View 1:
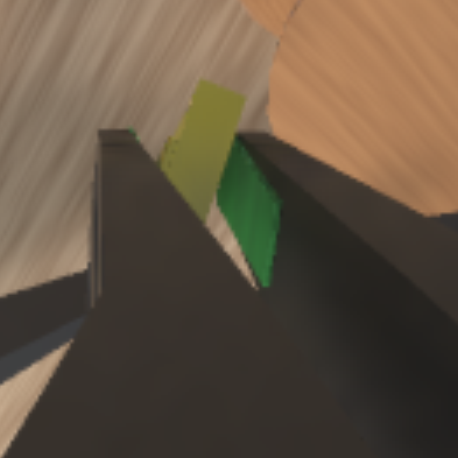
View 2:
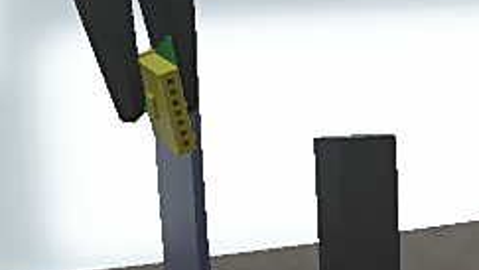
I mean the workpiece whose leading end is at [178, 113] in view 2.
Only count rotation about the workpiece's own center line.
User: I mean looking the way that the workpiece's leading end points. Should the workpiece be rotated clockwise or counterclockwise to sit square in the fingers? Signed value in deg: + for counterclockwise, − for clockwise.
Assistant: 22
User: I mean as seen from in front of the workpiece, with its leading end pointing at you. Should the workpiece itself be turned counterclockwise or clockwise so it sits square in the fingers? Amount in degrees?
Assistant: 22° clockwise
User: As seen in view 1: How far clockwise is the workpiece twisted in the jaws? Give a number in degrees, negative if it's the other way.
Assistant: 22
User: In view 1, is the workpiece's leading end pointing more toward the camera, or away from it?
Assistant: away
